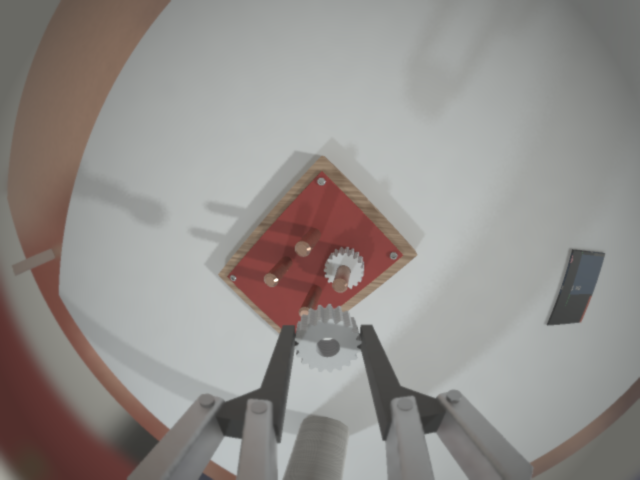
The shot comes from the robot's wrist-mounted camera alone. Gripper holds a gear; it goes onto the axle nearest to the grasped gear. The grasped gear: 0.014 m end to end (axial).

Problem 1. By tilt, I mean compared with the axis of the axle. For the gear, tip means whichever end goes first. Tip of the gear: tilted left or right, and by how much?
Left by 10°

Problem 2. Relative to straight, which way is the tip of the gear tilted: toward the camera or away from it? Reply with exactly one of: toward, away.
away

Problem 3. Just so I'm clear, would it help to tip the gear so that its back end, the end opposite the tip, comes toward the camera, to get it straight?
No
